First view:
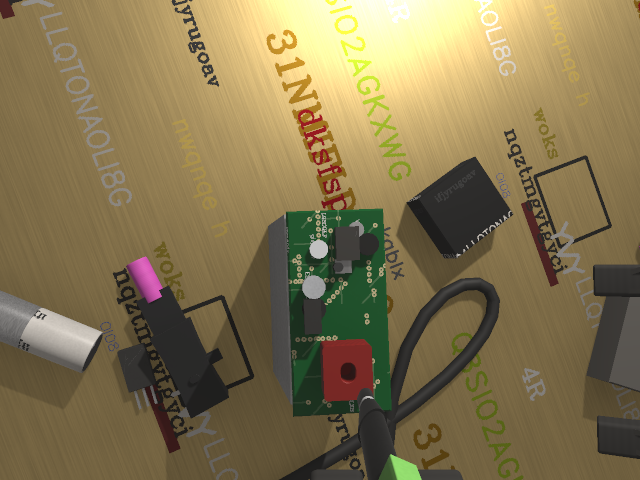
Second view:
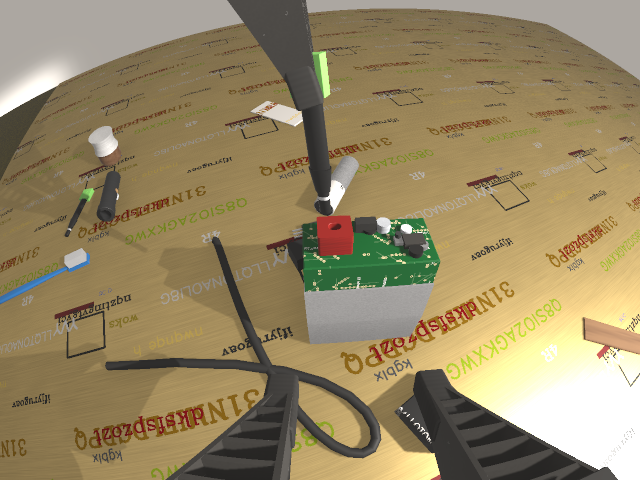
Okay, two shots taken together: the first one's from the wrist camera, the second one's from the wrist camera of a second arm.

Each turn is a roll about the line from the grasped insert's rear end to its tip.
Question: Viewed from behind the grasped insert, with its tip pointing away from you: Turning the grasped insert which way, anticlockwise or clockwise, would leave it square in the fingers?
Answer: anticlockwise

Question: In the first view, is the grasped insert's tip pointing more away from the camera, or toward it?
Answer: away

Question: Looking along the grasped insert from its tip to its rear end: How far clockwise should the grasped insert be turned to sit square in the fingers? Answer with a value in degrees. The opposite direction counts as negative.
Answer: 24

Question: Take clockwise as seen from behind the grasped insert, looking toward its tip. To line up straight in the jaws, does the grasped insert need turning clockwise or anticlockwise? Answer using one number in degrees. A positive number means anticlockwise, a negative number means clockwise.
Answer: 24

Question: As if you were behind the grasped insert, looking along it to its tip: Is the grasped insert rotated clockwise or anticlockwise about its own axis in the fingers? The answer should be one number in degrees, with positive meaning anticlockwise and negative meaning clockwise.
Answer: -24
